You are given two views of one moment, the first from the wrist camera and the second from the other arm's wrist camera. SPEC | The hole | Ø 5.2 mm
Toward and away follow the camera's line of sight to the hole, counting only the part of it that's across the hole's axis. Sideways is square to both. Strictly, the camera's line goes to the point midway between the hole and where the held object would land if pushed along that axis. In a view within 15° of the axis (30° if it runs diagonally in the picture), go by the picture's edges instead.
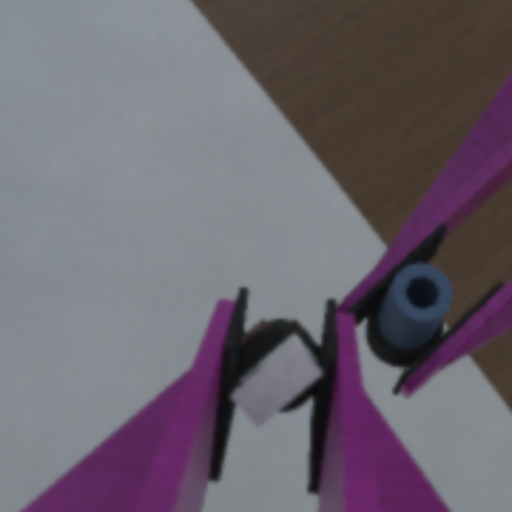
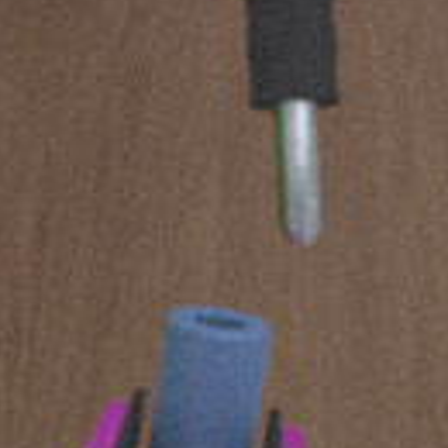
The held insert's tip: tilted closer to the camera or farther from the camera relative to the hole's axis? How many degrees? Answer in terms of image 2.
Closer, 14 degrees
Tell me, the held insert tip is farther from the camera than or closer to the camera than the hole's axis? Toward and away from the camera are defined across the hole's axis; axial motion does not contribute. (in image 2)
Farther
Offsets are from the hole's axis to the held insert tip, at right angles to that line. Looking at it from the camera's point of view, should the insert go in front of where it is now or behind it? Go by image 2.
front
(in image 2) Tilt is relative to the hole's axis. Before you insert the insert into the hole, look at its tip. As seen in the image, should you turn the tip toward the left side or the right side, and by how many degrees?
The left side, 11 degrees
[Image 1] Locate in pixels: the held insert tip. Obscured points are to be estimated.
(280, 349)
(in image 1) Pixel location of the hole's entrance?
(422, 292)
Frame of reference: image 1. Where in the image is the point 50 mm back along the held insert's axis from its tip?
(277, 375)
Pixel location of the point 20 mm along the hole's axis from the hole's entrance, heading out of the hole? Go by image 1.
(444, 250)
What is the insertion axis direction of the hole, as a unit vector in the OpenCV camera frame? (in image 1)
[-0.02, 0.22, 0.98]
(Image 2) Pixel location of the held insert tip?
(301, 242)
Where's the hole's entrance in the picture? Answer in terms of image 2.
(219, 320)
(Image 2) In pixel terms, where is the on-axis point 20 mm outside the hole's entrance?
(250, 108)
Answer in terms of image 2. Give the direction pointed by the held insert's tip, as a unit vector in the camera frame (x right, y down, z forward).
[0.05, 0.99, 0.11]
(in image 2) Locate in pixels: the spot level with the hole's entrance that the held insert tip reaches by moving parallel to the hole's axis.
(296, 276)
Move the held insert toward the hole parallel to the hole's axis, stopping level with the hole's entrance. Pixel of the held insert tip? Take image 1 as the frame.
(279, 355)
